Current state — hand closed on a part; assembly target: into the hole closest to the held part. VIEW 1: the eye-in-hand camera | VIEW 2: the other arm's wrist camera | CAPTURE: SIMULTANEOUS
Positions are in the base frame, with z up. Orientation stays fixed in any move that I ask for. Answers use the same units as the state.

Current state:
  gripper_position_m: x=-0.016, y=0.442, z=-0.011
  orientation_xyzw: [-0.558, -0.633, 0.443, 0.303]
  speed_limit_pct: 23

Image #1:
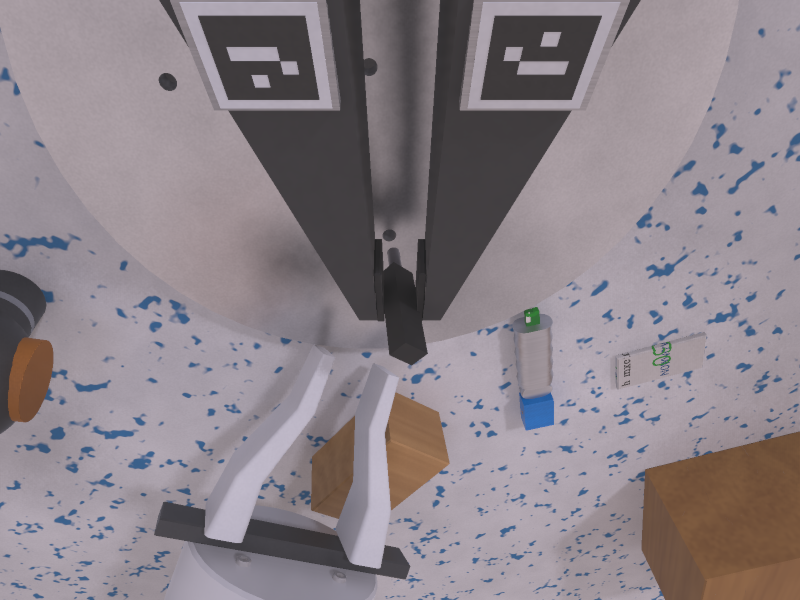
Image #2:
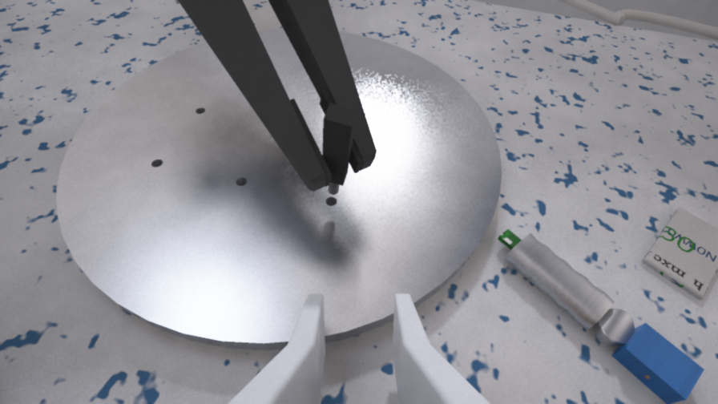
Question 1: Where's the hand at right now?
x=-0.016, y=0.442, z=-0.011
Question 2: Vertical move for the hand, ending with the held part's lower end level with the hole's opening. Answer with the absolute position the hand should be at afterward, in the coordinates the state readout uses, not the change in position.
x=-0.016, y=0.442, z=-0.019
